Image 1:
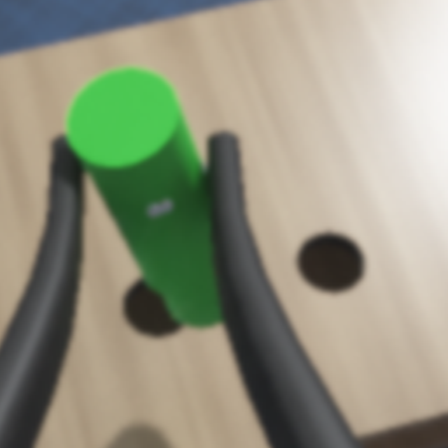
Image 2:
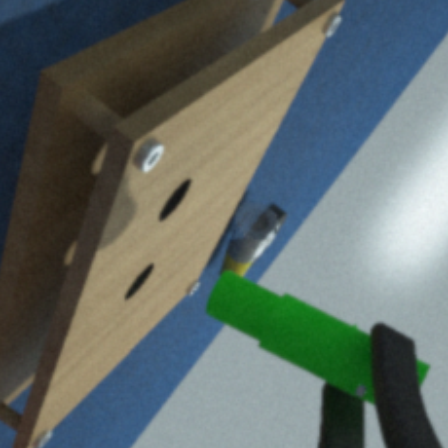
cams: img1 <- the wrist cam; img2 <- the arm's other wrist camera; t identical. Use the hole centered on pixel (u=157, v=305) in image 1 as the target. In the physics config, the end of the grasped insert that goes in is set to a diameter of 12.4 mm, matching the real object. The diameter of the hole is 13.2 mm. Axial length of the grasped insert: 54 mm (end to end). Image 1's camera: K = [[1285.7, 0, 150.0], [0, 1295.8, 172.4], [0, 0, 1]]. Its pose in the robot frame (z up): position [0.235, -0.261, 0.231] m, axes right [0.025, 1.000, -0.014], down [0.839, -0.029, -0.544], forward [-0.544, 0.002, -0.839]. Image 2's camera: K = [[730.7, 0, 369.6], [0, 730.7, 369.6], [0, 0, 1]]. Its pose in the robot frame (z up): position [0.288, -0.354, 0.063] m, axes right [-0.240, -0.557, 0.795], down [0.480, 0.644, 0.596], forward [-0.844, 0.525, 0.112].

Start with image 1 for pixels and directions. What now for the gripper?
Tilt the grasped insert's back end 13° right, pivoting on its leading end. Shift the grasped insert 8.2 mm left and 9.5 mm away from the camera. Then guide it straight in.

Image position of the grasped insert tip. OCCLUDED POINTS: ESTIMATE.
x=204, y=295

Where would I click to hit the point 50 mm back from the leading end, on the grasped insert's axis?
x=130, y=133

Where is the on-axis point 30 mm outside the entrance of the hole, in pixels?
x=155, y=221

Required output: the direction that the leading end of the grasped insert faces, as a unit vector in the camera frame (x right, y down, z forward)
[0.23, 0.51, 0.83]

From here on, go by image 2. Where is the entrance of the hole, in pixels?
x=175, y=200

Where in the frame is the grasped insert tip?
x=217, y=292

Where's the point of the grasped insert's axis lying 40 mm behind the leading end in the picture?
x=363, y=365

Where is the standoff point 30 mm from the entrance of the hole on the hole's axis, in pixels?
x=273, y=274

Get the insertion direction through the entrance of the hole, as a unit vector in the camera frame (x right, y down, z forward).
[-0.79, -0.60, -0.11]

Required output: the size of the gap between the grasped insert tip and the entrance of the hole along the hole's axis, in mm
22.2 mm

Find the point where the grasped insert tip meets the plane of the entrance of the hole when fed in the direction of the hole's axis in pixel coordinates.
x=142, y=236

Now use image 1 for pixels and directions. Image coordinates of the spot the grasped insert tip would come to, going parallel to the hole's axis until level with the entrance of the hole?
x=202, y=353

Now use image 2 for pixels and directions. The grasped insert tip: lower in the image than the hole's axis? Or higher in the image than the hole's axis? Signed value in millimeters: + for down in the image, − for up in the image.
+11.8

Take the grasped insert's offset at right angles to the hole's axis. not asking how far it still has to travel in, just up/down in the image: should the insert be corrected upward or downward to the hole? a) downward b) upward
b
